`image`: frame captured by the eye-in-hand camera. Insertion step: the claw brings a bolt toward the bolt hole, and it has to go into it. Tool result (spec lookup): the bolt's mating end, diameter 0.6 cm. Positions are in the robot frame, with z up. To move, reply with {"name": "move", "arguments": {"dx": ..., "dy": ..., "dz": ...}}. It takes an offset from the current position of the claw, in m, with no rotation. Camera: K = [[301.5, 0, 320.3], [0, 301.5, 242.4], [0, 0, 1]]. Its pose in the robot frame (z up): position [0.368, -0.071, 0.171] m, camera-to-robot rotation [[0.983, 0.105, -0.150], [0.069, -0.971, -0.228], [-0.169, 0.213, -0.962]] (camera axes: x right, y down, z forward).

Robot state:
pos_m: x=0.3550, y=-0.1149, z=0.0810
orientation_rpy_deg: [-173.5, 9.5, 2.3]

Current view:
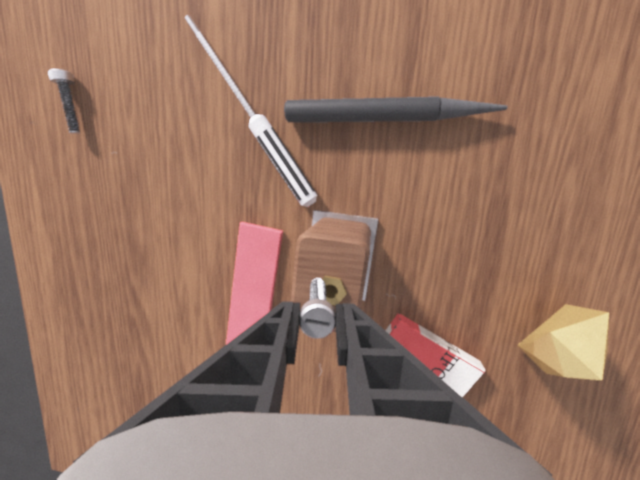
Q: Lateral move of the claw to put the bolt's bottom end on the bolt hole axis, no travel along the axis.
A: {"name": "move", "arguments": {"dx": 0.0054, "dy": -0.0025, "dz": 0.0000}}
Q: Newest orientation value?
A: [-173.5, 9.5, 2.3]
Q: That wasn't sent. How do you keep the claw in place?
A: {"name": "move", "arguments": {"dx": 0.0000, "dy": 0.0000, "dz": 0.0000}}
